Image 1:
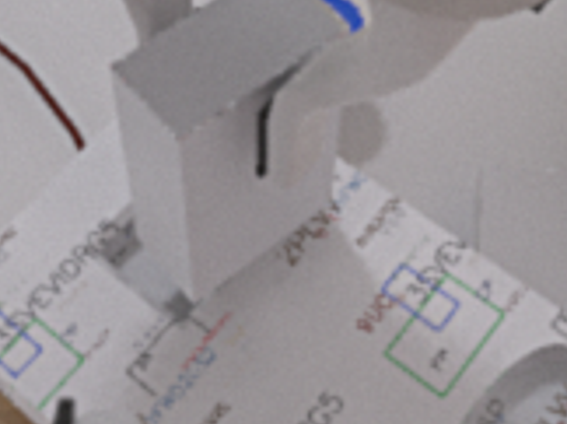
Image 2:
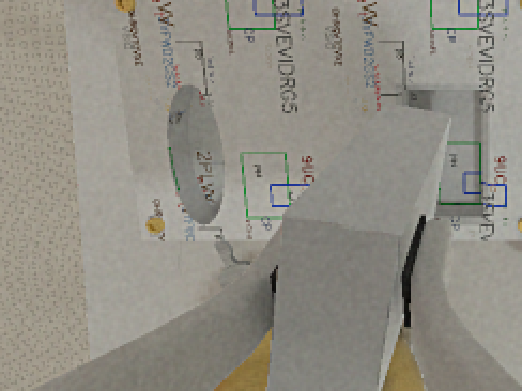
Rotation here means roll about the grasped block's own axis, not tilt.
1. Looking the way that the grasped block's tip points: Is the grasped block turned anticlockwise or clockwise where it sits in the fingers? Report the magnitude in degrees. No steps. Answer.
clockwise, 11°

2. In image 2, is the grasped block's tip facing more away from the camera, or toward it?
away
